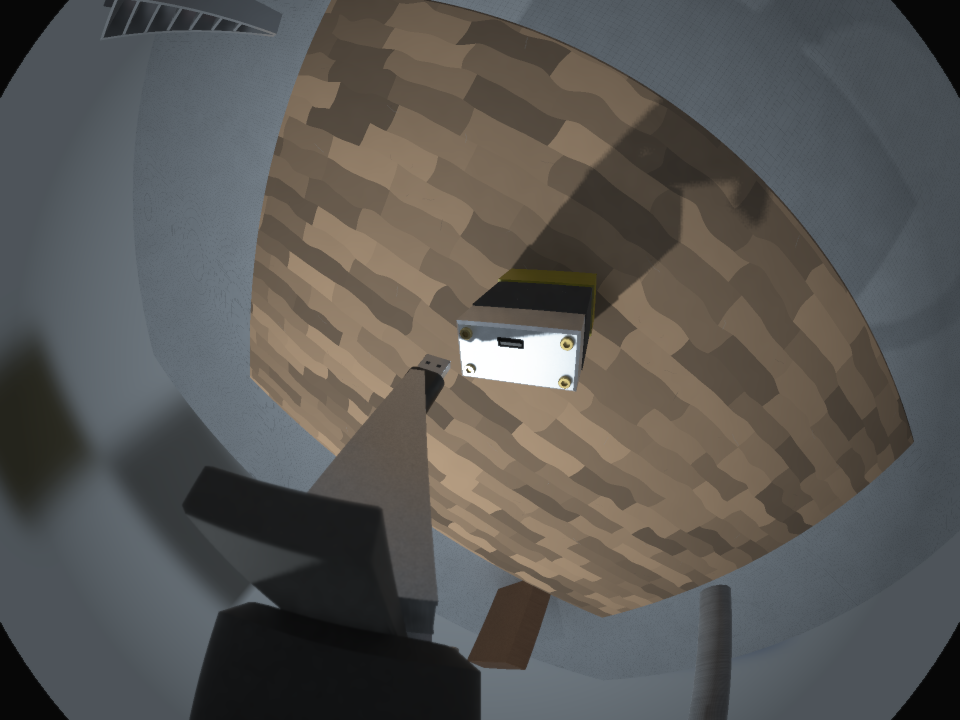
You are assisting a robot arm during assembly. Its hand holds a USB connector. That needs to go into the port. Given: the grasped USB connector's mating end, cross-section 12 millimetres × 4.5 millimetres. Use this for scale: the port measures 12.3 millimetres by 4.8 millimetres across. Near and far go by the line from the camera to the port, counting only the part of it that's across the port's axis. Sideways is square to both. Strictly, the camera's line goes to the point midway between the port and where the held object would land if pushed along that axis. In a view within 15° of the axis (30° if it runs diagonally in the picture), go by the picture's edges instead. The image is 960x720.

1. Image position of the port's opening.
(510, 343)
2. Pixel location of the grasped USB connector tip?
(438, 360)
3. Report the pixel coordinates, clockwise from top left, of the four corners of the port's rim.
(497, 336), (523, 339), (523, 349), (497, 346)
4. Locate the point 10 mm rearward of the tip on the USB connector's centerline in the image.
(429, 374)
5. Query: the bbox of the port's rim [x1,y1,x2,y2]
[497, 336, 523, 349]
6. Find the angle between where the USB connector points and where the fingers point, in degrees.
20°
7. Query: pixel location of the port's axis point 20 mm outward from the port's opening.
(495, 364)
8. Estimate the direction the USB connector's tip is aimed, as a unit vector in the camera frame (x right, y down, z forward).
[0.33, -0.58, 0.74]
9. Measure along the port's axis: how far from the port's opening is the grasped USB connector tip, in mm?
12 mm
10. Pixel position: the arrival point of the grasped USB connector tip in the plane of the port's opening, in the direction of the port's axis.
(450, 348)
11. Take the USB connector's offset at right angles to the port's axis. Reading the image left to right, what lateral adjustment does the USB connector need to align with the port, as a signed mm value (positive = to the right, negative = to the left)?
+19 mm
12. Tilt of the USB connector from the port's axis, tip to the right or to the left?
left
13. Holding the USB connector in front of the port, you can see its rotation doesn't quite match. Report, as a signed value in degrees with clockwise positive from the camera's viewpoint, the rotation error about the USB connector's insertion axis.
+13 degrees
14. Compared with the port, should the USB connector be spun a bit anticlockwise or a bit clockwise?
anticlockwise
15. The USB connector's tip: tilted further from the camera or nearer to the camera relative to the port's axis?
nearer
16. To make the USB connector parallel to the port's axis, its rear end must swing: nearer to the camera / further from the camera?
nearer
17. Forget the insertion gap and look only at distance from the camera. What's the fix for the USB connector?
Move it toward the camera.
